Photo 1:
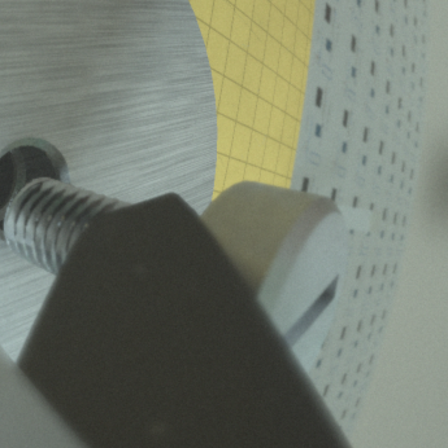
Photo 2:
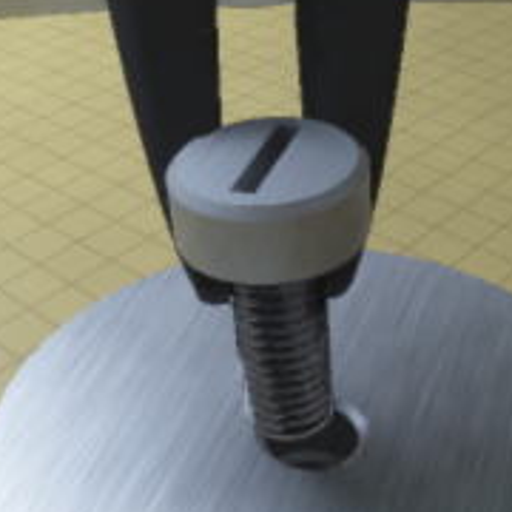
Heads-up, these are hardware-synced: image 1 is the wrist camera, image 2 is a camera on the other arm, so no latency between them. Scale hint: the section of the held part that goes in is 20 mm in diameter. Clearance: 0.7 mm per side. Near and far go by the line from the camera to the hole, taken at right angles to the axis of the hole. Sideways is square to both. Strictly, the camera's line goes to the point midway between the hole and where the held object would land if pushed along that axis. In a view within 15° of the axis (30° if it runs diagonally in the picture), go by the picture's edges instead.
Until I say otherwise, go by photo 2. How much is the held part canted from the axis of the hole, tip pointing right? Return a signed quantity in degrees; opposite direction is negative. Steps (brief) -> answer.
Tip at [289, 412]
50 mm back along its center line: [272, 222]
If it were straight, that would be at [291, 221]
The difference has a component of 18.8 px left
At about 5.19 px/mm, that's 18.8 / 5.19 = 3.6 mm
Its rear end leans asin(3.6 / 50) = 4° that way, so its tip points right
So: 4

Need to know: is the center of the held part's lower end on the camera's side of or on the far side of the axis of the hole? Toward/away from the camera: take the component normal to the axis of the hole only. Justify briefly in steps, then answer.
Photo 2: tip at [289, 412], hole at [311, 431]
Photo 1: tip at [37, 217], hole at [28, 192]
Let g be the gap along the axis, d the offset away from photo 2's camera, and s the offset to the right in photo 2
s ≈ -4.9 mm
In photo 2 it looks 4.1 mm out along the axis: 0.72 g + 0.69 d + 0.01 s = 4.1
In photo 1 it looks 3.5 mm out along the axis: 0.61 g - 0.57 d - 0.55 s = 3.5
Solving: g = 3.5 mm, d = 2.3 mm
So: far side

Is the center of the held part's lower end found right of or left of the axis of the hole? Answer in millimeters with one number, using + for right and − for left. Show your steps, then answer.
Tip at [289, 412], hole at [311, 431]
Gap along the axis ≈ 3.5 mm
Pushed straight in, it lands at [289, 423]
Its miss has a component of 21.8 px left
Scale that way ≈ 4.46 px/mm
Offset = 21.8 / 4.46 = 4.9 mm
So: -4.9

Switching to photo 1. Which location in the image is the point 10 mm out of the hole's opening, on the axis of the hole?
[55, 200]

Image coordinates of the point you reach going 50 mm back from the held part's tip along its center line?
[229, 293]

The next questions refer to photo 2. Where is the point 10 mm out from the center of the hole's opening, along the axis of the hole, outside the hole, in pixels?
[312, 397]

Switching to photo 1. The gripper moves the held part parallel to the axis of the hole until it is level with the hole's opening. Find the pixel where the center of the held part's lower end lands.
[28, 214]
